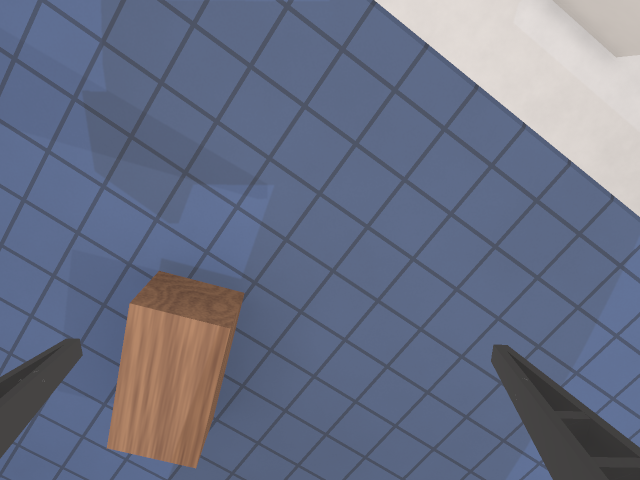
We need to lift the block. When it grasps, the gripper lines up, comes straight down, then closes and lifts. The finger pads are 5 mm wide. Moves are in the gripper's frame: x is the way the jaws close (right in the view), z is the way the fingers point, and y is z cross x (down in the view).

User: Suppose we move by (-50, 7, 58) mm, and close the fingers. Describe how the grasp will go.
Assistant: A finger catches its edge, and pushes it aside.
